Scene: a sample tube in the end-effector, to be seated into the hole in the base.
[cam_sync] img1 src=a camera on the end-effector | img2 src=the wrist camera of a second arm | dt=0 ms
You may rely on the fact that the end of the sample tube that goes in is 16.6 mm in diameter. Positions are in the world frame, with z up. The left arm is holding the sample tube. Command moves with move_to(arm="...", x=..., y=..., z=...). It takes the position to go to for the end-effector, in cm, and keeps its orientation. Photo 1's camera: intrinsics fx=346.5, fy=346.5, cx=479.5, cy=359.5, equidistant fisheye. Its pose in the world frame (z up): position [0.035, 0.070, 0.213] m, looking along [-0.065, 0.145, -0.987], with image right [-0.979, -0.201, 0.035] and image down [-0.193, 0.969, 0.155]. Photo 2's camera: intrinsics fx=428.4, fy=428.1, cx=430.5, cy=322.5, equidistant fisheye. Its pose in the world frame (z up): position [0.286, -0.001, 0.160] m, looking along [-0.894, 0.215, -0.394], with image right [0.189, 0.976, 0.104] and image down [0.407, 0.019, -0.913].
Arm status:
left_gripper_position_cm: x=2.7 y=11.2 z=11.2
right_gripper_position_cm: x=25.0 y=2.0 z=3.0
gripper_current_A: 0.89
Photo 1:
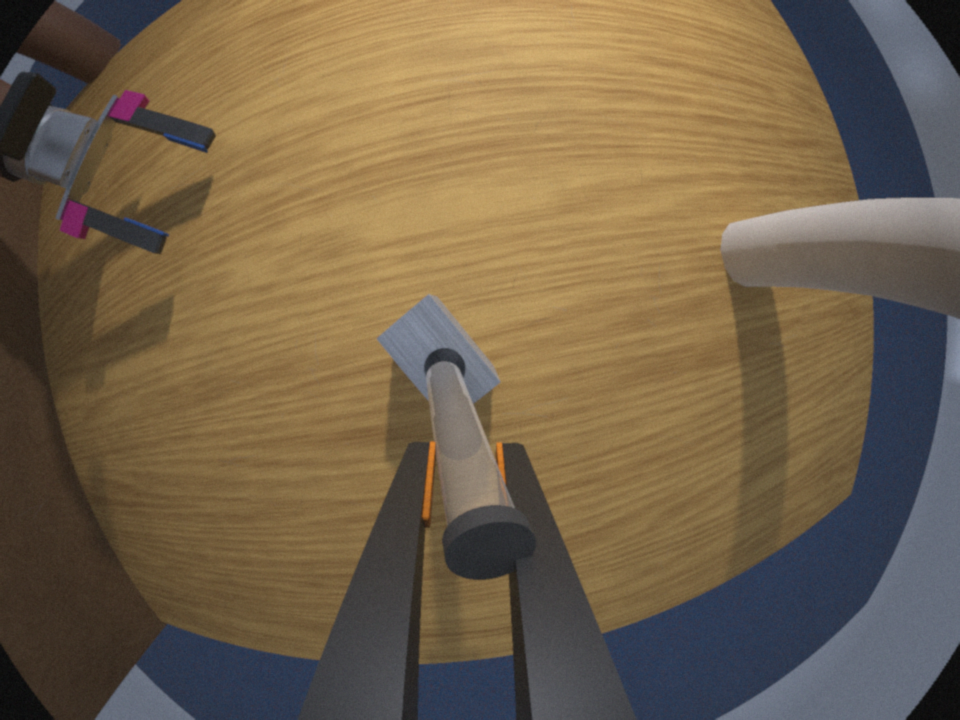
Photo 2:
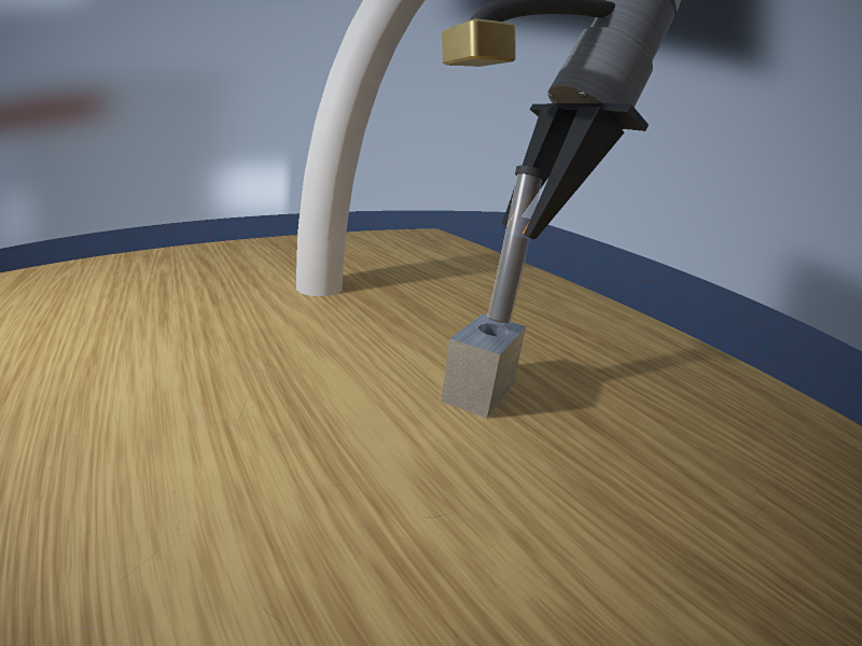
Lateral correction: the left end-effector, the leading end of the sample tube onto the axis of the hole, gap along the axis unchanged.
move_to(arm="left", x=2.7, y=10.9, z=11.2)

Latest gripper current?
0.89 A
